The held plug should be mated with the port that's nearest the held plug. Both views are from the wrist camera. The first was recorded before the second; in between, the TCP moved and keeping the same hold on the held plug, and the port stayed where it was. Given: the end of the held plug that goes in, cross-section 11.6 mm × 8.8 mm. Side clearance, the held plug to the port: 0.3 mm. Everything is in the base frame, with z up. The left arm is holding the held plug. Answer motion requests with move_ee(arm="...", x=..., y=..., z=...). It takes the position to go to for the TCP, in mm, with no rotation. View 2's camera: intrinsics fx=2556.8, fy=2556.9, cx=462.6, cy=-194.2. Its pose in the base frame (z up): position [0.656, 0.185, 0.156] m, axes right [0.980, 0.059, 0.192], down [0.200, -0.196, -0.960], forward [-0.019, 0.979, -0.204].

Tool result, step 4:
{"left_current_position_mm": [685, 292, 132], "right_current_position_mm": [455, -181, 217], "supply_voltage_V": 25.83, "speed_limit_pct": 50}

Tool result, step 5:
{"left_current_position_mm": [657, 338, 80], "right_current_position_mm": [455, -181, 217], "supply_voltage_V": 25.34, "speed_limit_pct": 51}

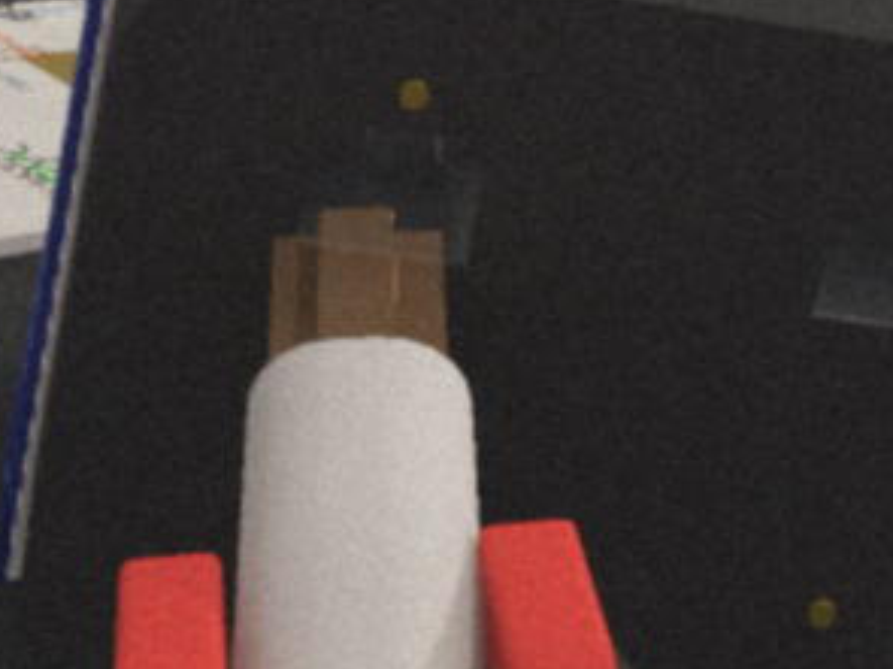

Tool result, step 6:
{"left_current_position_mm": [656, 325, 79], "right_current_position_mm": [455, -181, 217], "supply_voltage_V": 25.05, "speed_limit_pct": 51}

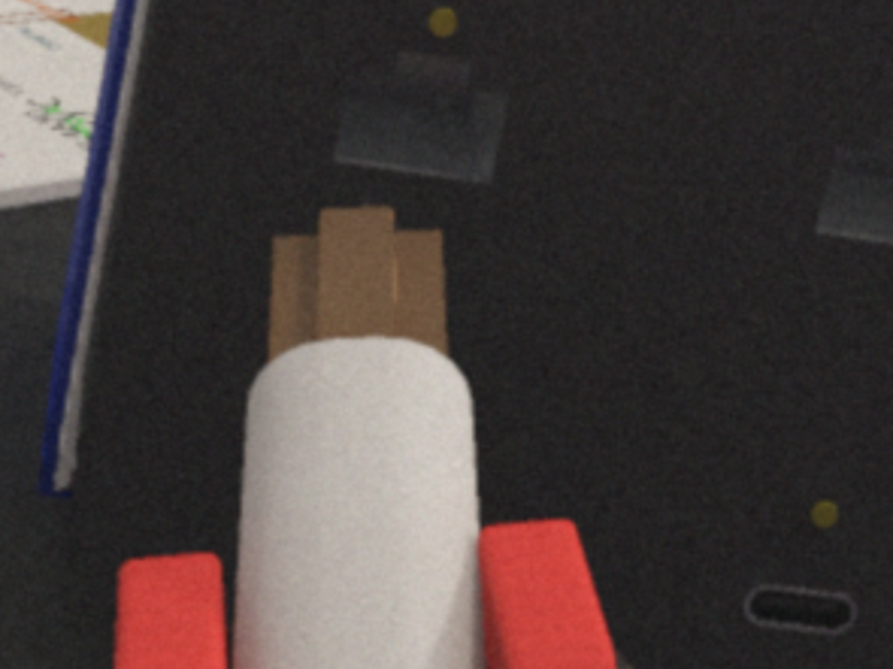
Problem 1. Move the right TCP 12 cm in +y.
move_ee(arm="right", x=455, y=-61, z=217)
